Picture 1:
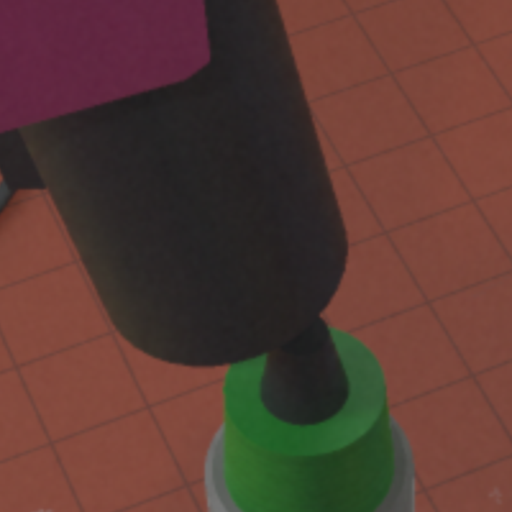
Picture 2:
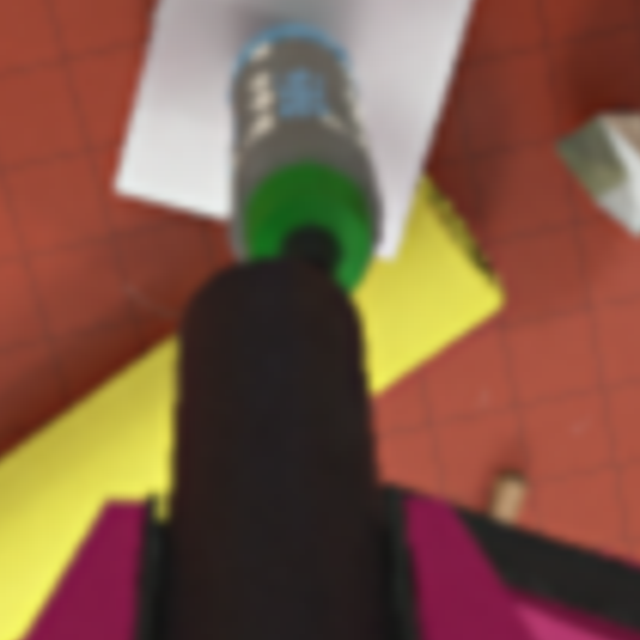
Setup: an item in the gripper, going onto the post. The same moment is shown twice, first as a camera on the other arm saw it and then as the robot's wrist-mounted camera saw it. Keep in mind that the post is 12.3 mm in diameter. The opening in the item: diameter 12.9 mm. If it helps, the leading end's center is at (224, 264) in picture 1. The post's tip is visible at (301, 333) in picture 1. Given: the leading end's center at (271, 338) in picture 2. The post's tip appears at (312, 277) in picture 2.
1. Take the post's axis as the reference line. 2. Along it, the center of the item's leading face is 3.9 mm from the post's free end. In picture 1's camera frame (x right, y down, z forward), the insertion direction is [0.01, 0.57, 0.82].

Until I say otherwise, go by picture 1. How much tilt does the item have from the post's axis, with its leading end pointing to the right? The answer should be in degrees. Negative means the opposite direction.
9.6
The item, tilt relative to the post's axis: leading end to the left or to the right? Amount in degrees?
right, 9.6 degrees
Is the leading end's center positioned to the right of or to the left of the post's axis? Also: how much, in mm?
left, 5 mm
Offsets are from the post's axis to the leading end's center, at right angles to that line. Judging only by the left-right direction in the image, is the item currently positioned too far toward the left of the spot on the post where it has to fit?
Yes
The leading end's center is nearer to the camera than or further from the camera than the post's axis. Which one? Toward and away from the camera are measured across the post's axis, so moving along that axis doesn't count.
further
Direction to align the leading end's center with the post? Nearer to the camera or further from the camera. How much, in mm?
nearer, 3 mm
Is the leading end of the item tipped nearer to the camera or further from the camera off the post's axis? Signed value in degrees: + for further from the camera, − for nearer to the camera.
0.8
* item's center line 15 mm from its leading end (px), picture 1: (165, 112)
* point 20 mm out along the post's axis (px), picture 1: (288, 124)
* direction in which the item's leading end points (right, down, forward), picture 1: [0.18, 0.53, 0.83]
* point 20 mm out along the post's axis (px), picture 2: (320, 359)
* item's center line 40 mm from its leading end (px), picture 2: (275, 629)
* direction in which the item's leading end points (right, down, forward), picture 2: [0.00, -0.56, 0.83]
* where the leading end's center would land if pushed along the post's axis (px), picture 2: (271, 323)
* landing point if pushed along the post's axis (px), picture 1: (228, 301)
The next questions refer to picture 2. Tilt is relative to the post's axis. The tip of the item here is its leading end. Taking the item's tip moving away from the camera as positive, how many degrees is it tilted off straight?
-9.6°
